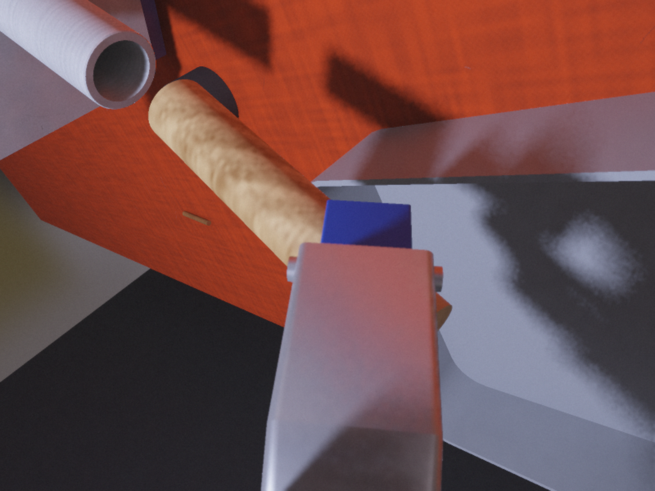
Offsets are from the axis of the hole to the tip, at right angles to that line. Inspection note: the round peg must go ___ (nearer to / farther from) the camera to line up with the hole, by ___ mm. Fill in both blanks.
Farther from, 1.1 mm

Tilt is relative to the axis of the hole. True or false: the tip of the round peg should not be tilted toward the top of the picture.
True

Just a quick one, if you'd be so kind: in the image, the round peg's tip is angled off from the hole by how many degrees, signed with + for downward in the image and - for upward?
-6.2°

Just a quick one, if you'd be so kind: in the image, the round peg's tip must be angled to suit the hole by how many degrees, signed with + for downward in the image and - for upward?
+6.2°

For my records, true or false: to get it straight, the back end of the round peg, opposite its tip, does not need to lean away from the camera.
False

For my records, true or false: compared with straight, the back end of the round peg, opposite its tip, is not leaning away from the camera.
True
